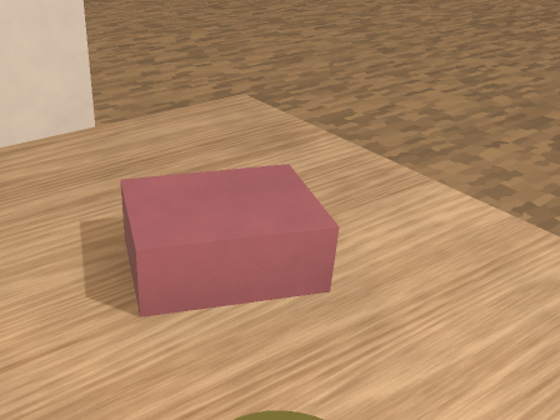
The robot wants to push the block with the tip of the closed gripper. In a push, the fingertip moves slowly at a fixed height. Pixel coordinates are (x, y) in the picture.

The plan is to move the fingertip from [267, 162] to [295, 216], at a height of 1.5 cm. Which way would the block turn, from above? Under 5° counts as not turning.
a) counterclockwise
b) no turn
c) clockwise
c
